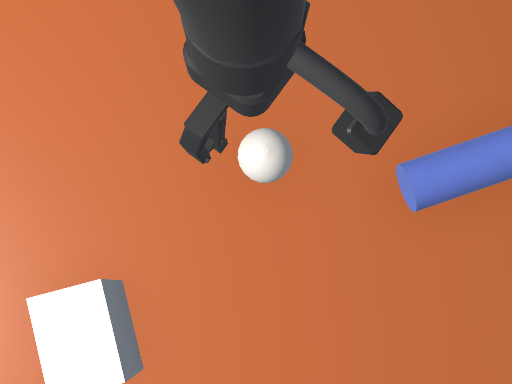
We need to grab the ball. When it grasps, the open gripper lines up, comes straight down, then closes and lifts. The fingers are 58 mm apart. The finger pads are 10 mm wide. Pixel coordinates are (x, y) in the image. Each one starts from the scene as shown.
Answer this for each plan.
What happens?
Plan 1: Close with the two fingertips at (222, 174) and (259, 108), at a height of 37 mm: The fingers miss it, and close on air.
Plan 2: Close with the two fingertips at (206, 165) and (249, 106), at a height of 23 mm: The fingers miss it, and close on air.
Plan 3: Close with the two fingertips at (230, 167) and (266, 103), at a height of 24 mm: A finger catches its edge, and pushes it aside.
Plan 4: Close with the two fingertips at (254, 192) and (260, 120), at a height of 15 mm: It's held firmly, and lifts cleanly.
